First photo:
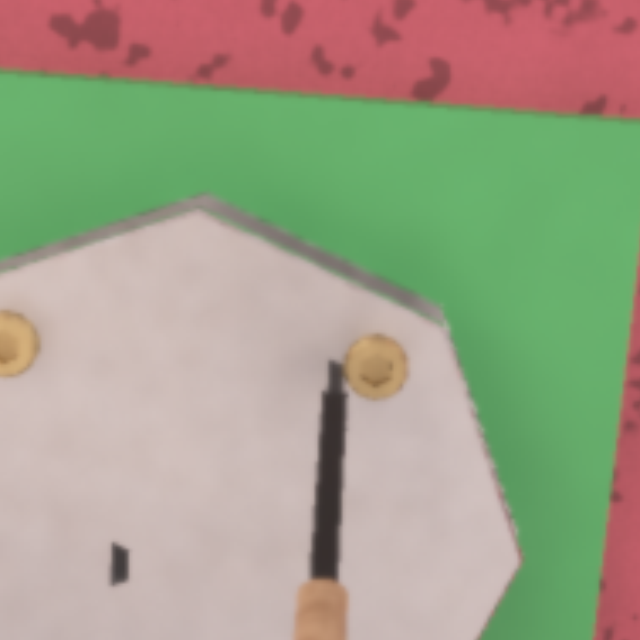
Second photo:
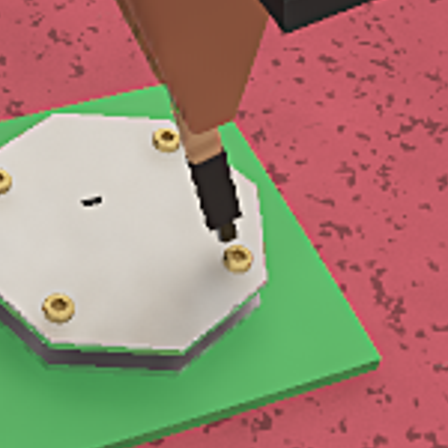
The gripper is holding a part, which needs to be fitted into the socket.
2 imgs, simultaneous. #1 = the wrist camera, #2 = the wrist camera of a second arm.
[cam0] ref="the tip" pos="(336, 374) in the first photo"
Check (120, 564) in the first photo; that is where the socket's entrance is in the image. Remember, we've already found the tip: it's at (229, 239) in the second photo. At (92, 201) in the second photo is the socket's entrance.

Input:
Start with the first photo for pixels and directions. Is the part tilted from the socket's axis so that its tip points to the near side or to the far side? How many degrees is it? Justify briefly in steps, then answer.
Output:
If it were straight, the part would be seen about 17° from end-on
It's seen about 37° from end-on
Its tail end leans 37 - 17 = 20° to the far side, so its tip points to the near side
So: 20° to the near side
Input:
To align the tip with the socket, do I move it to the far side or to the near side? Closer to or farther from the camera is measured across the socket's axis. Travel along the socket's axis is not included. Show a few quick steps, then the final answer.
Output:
The first photo: tip at (336, 374), socket at (120, 564)
The second photo: tip at (229, 239), socket at (92, 201)
Let g be the gap along the axis, d the offset away from the first photo's camera, and s the offset to the right in the first photo
s ≈ 17.3 mm
In the first photo it looks -24.6 mm out along the axis: 0.41 g + 0.91 d - 0.11 s = -24.6
In the second photo it looks -3.7 mm out along the axis: 0.66 g - 0.25 d - 0.71 s = -3.7
Solving: g = 3.0 mm, d = -26.3 mm
So: Far side
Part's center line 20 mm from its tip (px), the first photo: (328, 505)
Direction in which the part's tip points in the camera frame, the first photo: [-0.03, -0.64, 0.77]
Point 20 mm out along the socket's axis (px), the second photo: (100, 139)
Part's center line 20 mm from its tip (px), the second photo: (215, 188)
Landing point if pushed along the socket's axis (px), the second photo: (227, 248)
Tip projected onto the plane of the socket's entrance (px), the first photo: (336, 366)
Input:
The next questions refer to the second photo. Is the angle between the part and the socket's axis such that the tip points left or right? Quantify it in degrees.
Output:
17° right
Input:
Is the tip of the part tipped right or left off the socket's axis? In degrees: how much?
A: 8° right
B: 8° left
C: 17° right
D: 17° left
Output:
C
